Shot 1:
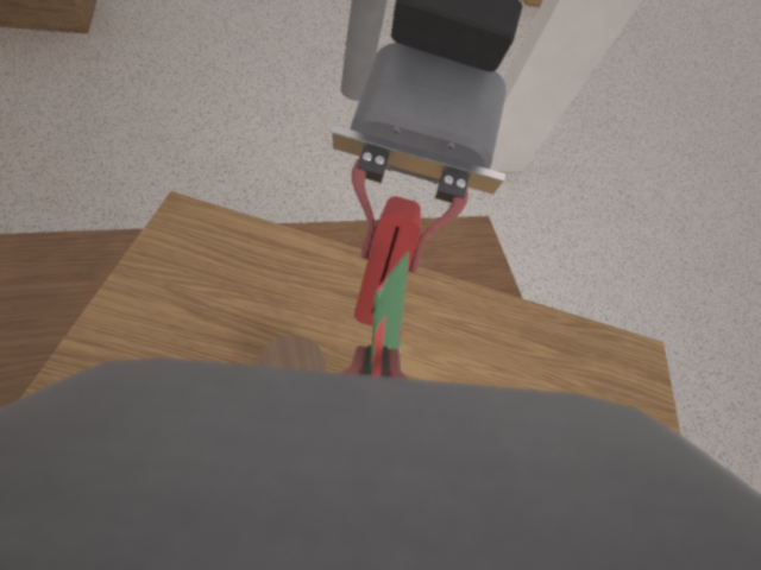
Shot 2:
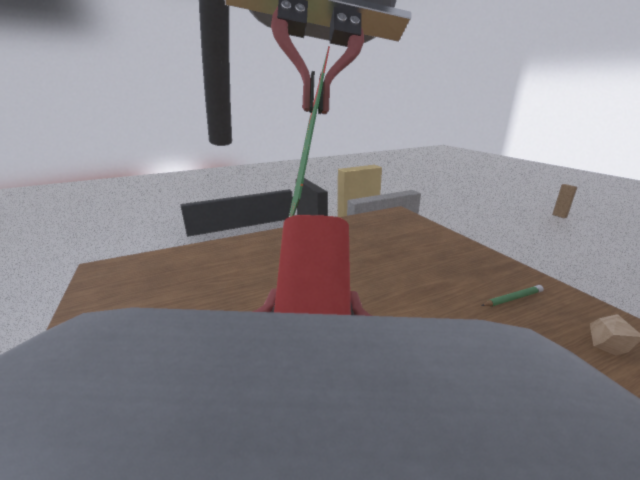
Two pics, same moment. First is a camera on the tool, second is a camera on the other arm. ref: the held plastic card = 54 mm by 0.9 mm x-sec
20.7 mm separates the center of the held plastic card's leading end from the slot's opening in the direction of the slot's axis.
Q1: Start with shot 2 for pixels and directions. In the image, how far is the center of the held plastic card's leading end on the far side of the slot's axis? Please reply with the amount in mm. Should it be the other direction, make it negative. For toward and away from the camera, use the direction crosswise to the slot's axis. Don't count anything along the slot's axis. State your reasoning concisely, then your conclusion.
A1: Shot 2: leading end at x=290, y=224, slot at x=317, y=259
Shot 1: leading end at x=403, y=303, slot at x=384, y=273
Let g be the gap along the axis, d the offset away from shot 2's camera, and s the offset to the right in shot 2
s ≈ -13.2 mm
In shot 2 it looks 16.4 mm out along the axis: 0.89 g - 0.45 d - 0.02 s = 16.4
In shot 1 it looks 12.6 mm out along the axis: 0.39 g + 0.92 d + 0.03 s = 12.6
Solving: g = 20.8 mm, d = 5.3 mm
Answer: 5.3

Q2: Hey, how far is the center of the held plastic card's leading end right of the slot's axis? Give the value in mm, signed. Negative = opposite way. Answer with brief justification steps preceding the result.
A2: Leading end at x=290, y=224, slot at x=317, y=259
Gap along the axis ≈ 20.7 mm
Pushed straight in, it lands at x=286, y=263
Its miss has a component of 30.3 px left
Scale that way ≈ 2.3 px/mm
Offset = 30.3 / 2.3 = 13.2 mm
Answer: -13.2

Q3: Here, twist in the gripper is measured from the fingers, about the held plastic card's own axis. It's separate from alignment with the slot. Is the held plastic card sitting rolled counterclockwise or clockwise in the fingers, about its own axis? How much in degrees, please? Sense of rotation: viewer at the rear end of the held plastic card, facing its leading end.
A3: 0°

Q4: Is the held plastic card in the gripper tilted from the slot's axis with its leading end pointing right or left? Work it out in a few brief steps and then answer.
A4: Leading end at x=290, y=224
50 mm back along its center line: x=307, y=138
If it were straight, that would be at x=297, y=149
The difference has a component of 9.9 px right
At about 1.85 px/mm, that's 9.9 / 1.85 = 5.4 mm
Its rear end leans asin(5.4 / 50) = 6° that way, so its leading end points left
Answer: left

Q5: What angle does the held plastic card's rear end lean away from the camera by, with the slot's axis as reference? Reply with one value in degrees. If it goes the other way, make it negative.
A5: -10

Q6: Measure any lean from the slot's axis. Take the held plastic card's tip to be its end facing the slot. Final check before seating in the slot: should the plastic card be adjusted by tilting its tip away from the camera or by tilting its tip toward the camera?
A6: It should be adjusted by tilting its tip 10° toward the camera.

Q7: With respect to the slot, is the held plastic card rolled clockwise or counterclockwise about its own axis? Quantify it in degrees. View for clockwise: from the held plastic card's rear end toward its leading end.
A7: 12° counterclockwise
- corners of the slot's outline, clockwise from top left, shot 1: x=395, y=227, x=399, y=228, x=374, y=314, x=371, y=313
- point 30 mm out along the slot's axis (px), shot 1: x=378, y=296
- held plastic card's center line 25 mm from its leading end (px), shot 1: x=397, y=317
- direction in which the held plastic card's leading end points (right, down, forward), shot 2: [-0.15, 0.92, -0.35]
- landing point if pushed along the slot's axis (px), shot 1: x=405, y=286

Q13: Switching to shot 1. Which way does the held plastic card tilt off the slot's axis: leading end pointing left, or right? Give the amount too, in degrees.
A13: 6° right

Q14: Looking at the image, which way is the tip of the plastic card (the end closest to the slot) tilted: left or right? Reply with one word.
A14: right
